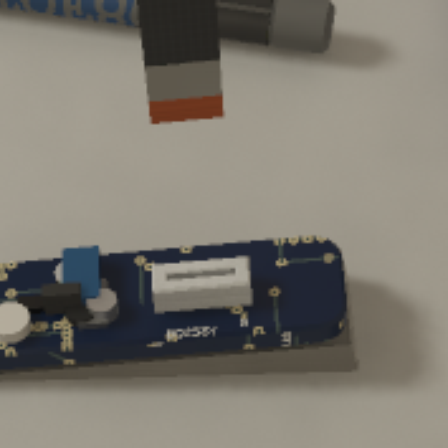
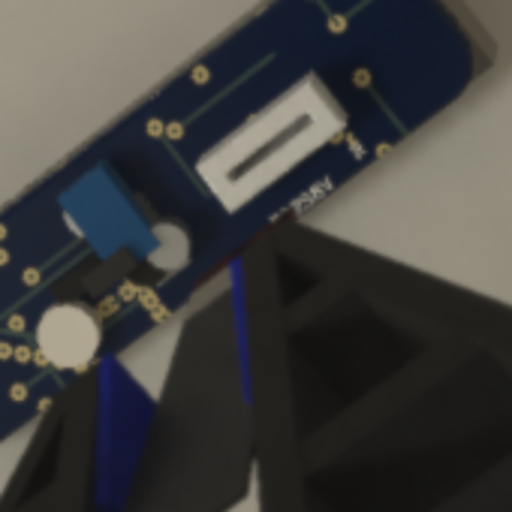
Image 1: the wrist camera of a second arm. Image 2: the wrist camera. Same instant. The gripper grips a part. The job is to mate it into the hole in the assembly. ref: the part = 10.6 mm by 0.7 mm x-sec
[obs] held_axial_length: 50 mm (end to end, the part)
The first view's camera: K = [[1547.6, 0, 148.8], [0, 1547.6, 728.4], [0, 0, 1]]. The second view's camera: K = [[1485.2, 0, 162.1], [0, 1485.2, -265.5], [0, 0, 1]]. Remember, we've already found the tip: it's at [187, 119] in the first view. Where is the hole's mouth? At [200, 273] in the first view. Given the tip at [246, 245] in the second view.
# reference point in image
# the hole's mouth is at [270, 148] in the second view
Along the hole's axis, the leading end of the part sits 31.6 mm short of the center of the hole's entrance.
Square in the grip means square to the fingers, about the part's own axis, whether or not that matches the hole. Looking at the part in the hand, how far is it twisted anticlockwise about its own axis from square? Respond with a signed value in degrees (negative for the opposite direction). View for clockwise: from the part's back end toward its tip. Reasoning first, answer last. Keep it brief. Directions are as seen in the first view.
Across its tip, its midline runs from [150, 122] to [223, 115]
Square in the fingers, that would run from [150, 122] to [223, 115]
So it's rolled about 0°
=> 0
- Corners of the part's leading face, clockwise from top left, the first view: [150, 120], [223, 113], [223, 117], [150, 124]
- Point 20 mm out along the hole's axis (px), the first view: [192, 179]
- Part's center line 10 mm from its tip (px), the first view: [182, 61]
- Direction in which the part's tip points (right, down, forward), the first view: [0.09, 0.45, 0.89]
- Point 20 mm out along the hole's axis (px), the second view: [256, 204]
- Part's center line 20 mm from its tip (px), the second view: [223, 335]
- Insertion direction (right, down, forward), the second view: [0.14, 0.01, 0.99]
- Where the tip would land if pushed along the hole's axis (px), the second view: [270, 148]
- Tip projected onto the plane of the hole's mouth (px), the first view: [200, 273]
